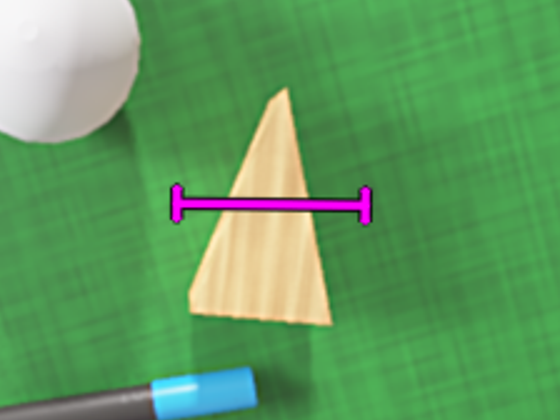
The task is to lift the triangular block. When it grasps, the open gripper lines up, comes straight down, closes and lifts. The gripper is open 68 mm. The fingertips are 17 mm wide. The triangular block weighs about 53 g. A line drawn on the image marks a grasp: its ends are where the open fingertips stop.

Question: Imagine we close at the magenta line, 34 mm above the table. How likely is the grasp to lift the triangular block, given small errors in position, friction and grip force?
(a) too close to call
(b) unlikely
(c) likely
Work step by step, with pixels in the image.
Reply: Open fingertips: (176, 203) and (365, 205)
Way in: clear.
The fingers overlap it by 10 mm from their tips.
Width at the pads: 29 mm
Once gripped, the pads press on it about 15° from head-on.
Weight: about 53 g
Center of mass: (262, 238), 13 mm horizontally from the middle of where it's gripped
The pads can hold that.
Answer: c
